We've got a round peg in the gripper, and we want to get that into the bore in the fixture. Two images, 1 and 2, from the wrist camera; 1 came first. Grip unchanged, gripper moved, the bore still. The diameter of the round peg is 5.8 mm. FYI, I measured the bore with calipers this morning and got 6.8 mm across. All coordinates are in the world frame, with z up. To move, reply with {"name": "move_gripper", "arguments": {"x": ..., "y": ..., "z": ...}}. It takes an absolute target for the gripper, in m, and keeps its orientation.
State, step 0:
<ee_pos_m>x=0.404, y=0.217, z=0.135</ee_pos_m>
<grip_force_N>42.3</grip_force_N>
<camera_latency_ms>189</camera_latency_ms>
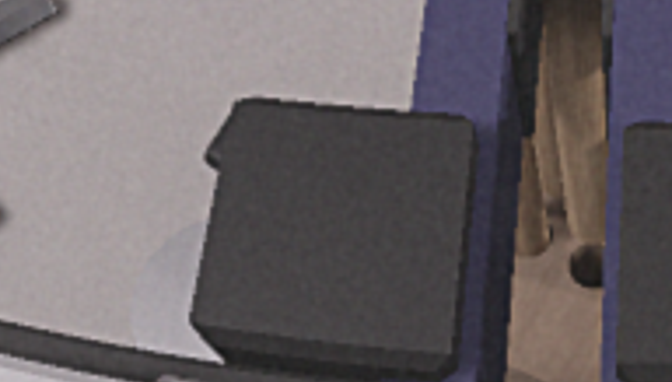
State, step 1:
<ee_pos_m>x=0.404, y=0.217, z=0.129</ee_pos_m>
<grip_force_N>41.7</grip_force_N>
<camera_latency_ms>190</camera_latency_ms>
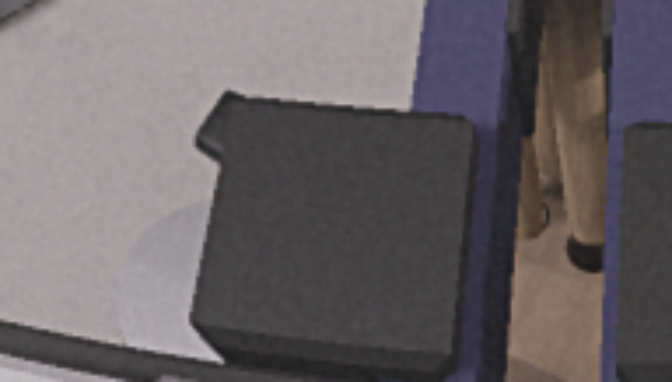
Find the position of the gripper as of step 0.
x=0.404, y=0.217, z=0.135
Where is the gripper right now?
x=0.404, y=0.217, z=0.129
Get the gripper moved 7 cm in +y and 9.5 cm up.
{"name": "move_gripper", "arguments": {"x": 0.404, "y": 0.287, "z": 0.224}}
